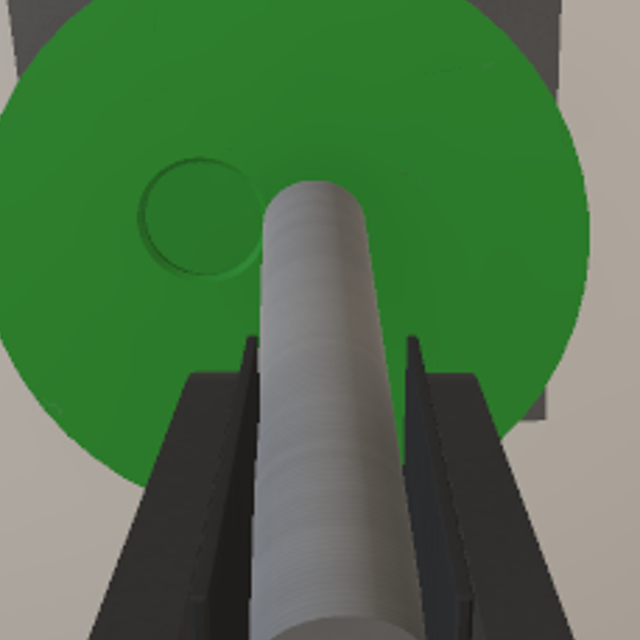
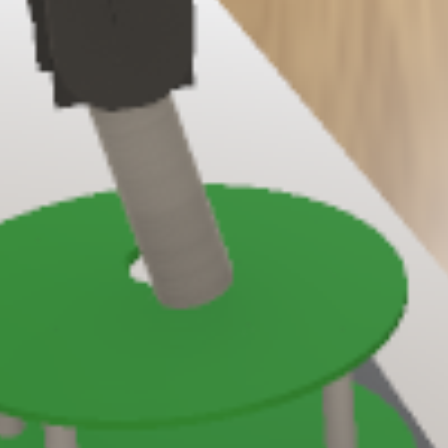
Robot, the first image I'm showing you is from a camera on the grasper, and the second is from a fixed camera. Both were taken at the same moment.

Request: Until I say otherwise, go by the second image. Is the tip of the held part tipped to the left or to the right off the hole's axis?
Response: Right
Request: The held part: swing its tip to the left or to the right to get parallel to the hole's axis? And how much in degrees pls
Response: 12° left
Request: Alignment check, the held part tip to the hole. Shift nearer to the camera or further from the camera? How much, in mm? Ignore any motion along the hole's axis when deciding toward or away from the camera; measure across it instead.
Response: 14.7 mm further
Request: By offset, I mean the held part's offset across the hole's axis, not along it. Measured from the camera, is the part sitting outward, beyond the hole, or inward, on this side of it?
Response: Inward
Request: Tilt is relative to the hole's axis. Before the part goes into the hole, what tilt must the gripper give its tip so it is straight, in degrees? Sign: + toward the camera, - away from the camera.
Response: +5°
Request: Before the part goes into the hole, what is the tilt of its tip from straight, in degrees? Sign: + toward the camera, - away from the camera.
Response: -5°
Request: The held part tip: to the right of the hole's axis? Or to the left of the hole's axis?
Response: Right
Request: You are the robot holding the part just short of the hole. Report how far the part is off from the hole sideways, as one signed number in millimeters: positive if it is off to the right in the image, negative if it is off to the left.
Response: +3.0 mm
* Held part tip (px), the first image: (314, 225)
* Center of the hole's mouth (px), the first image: (202, 221)
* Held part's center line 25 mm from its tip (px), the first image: (320, 335)
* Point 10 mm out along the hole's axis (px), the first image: (192, 243)
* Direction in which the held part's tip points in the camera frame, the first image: [-0.06, -0.53, 0.85]
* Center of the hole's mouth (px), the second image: (174, 260)
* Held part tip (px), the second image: (194, 284)
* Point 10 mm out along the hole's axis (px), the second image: (170, 207)
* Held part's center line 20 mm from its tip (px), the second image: (159, 184)
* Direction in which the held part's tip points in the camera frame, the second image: [0.29, 0.81, 0.51]
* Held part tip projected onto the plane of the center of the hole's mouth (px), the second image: (196, 299)
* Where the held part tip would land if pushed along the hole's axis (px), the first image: (314, 219)
